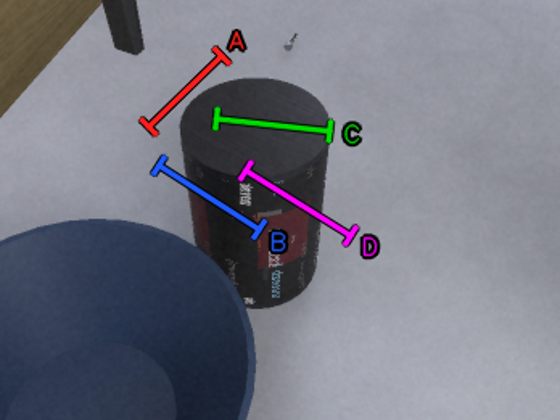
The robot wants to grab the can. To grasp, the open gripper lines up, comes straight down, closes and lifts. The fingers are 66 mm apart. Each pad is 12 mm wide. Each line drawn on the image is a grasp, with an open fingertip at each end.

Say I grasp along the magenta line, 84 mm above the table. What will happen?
A finger hits the can on the way in.
